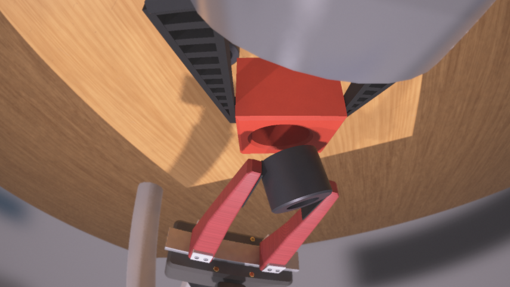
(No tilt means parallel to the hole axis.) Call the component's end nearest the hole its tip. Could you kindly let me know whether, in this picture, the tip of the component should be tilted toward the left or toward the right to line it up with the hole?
The tip should be tilted toward the right.
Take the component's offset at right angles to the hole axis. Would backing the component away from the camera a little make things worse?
No
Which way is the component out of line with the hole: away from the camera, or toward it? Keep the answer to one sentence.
It is out of line toward the camera.
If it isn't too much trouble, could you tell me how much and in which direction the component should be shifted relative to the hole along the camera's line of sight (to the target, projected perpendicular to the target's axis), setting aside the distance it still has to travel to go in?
6.3 mm away from the camera
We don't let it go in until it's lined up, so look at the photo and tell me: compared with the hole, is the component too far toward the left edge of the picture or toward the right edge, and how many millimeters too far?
Toward the right edge, 3.6 mm
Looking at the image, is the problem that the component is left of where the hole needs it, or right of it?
It's right of it.
